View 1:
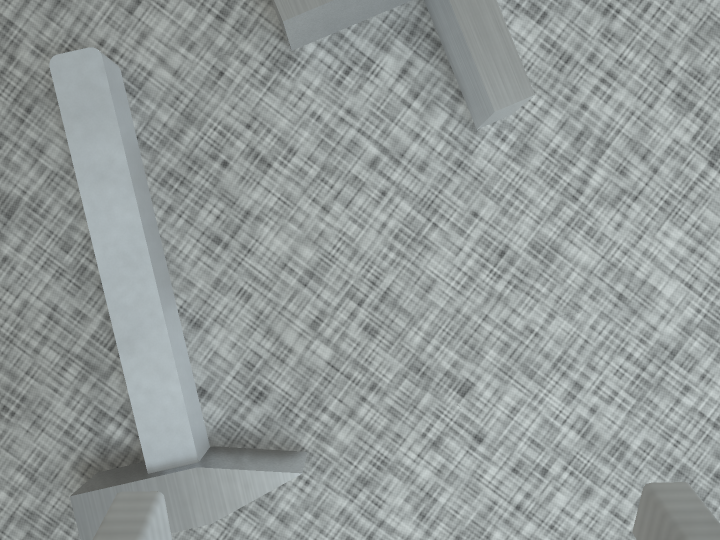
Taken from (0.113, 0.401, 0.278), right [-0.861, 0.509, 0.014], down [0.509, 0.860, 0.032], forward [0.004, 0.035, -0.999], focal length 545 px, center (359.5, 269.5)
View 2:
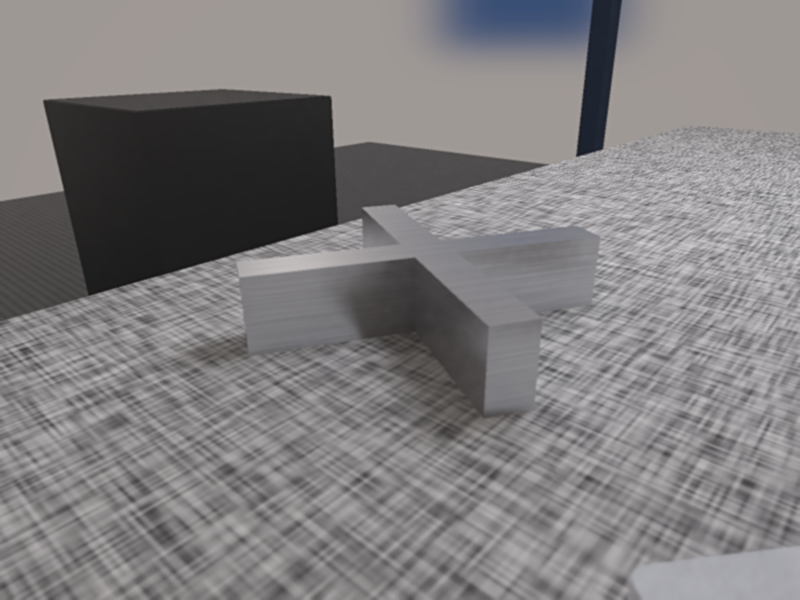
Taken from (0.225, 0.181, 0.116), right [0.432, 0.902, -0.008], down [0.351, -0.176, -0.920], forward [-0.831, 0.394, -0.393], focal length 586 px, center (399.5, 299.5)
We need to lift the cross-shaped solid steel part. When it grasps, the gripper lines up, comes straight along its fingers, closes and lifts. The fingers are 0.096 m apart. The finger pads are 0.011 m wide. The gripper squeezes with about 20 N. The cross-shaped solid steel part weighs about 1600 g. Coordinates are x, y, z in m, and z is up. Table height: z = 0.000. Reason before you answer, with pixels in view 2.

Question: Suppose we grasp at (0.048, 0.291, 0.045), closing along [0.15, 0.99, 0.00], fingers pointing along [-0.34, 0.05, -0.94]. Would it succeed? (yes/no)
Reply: Open fingertips: (334, 271) and (574, 244)
Their height above the table: 0.045 m
Way in: clear.
Between the pads: nothing. They close 0.008 m short of it.
Answer: no
